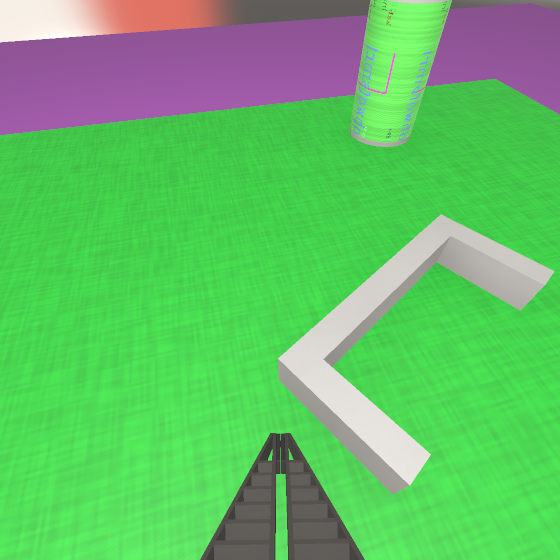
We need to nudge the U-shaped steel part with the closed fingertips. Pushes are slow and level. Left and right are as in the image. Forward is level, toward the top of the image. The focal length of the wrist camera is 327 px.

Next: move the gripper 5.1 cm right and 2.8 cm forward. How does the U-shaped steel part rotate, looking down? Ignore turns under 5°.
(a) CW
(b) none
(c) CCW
c

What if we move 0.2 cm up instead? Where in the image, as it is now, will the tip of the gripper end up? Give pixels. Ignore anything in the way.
[280, 438]
